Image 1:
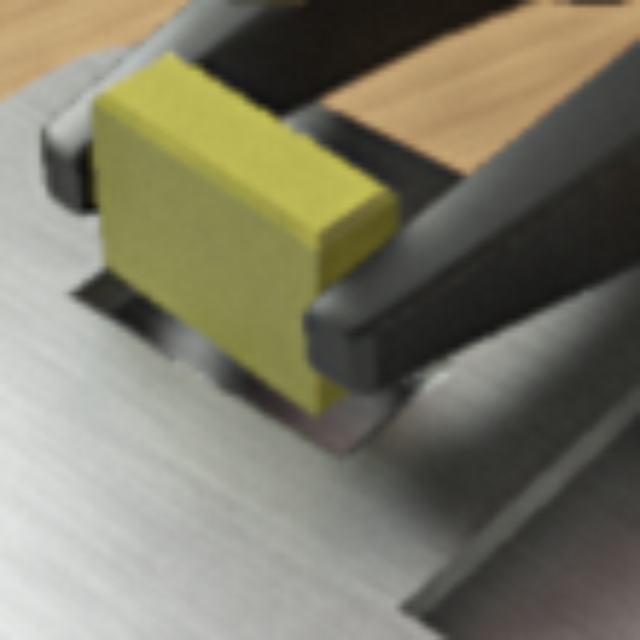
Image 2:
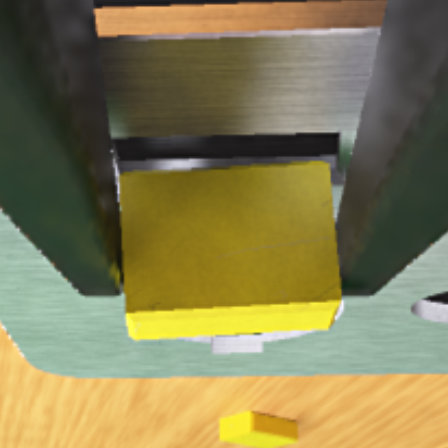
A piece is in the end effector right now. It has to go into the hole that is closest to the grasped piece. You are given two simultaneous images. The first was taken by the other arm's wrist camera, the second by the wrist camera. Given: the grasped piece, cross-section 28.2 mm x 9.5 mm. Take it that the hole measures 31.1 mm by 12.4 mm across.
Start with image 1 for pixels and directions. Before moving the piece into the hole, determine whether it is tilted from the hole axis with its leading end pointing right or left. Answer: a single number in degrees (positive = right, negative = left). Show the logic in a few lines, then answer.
Leading end at (243, 318)
20 mm back along its center line: (239, 149)
If it were straight, that would be at (229, 143)
The difference has a component of 9.5 px right
At about 11.72 px/mm, that's 9.5 / 11.72 = 0.8 mm
Its tail end leans asin(0.8 / 20) = 2° that way, so its leading end points left
Final answer: -2

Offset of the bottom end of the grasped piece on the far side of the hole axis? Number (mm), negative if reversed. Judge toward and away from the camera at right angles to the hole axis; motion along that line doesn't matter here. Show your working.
Image 1: leading end at (243, 318), hole at (256, 329)
Image 2: leading end at (222, 179), hole at (225, 163)
Let g be the gap along the axis, d the offset away from image 1's camera, and s the offset to the right in image 1
s ≈ -1.1 mm
In image 1 it looks 1.0 mm out along the axis: 0.75 g + 0.67 d = 1.0
In image 2 it looks 2.1 mm out along the axis: 0.9 g - 0.3 d - 0.33 s = 2.1
Solving: g = 1.8 mm, d = -0.5 mm
Final answer: -0.5

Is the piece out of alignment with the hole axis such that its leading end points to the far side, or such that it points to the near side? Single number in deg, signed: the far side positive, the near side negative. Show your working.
Leading end at (243, 318)
20 mm back along its center line: (239, 149)
If it were straight, that would be at (229, 143)
The difference has a component of 6.0 px to the near side
At about 7.02 px/mm, that's 6.0 / 7.02 = 0.9 mm
Its tail end leans asin(0.9 / 20) = 3° that way, so its leading end points to the far side
Final answer: 3

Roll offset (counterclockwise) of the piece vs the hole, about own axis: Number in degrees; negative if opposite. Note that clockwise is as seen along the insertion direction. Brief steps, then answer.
Across its leading end, its midline runs from (212, 339) to (273, 298)
Matched to the hole, that would run from (214, 340) to (271, 297)
So it's rolled about 3° clockwise
Final answer: -3
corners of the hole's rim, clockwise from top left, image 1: (91, 293), (183, 228), (429, 366), (338, 441)
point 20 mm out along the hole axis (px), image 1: (243, 156)
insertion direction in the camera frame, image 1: [0.02, 0.76, 0.65]
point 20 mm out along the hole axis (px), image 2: (226, 301)
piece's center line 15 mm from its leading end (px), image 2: (230, 281)
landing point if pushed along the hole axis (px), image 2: (222, 167)
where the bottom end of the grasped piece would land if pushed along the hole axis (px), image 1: (244, 333)

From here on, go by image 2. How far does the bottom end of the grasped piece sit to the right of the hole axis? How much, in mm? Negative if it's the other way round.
-0.4
